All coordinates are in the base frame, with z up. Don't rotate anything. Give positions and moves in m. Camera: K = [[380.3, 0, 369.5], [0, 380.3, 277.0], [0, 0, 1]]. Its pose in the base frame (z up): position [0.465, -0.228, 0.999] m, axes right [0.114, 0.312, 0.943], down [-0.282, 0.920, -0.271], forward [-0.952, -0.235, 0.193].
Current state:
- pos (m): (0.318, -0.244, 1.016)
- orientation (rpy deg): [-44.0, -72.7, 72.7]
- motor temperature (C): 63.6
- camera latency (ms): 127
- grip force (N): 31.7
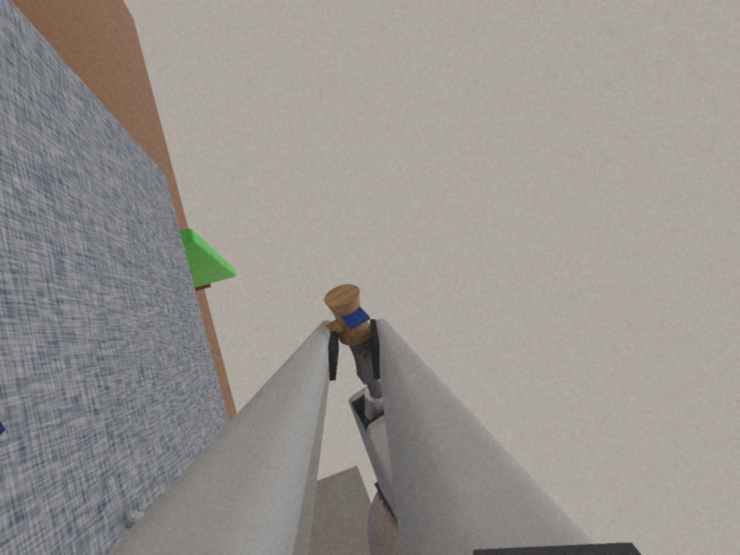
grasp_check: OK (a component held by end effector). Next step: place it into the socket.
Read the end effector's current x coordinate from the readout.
0.318
